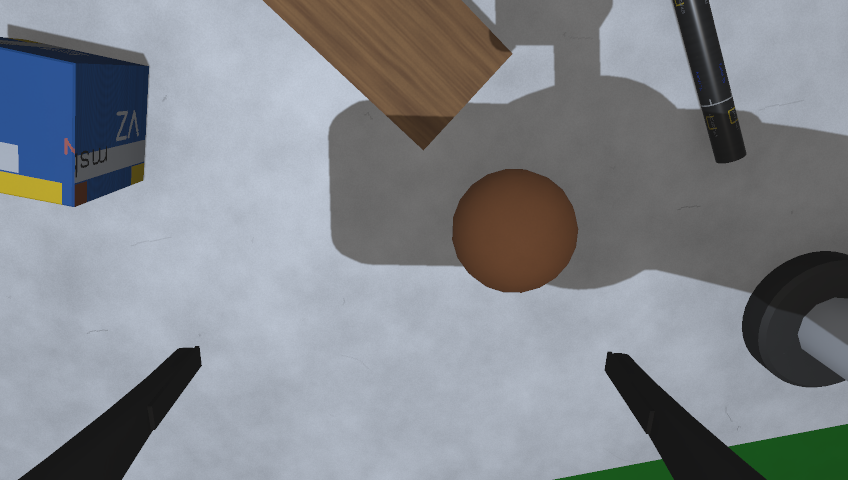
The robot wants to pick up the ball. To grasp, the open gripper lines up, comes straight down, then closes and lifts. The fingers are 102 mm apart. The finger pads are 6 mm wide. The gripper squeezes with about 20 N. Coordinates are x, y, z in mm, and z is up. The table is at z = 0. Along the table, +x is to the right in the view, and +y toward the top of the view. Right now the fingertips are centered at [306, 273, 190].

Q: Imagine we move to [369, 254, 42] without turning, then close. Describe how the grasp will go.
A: It's held firmly, and lifts cleanly.
